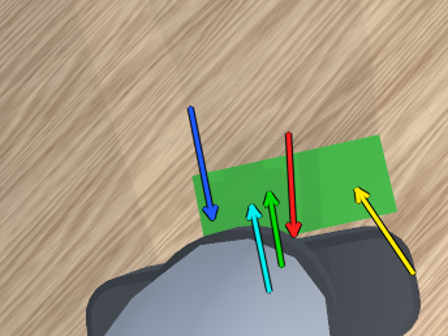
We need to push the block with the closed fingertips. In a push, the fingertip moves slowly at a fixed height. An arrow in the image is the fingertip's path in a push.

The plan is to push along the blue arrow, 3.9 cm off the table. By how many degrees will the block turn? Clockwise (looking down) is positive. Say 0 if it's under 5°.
-23
